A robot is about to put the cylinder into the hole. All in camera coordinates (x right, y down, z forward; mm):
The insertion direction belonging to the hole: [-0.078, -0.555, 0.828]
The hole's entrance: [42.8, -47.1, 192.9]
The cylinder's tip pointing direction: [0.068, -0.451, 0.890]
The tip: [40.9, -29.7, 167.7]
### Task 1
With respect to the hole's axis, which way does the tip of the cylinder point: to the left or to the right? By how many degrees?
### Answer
Right, 8.3°
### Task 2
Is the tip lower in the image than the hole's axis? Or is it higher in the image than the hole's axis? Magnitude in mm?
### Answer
Lower, 0.5 mm
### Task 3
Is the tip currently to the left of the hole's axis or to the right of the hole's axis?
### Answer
Left
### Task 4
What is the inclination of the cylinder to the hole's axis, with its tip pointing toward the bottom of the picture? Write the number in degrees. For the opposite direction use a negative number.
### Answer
6.9
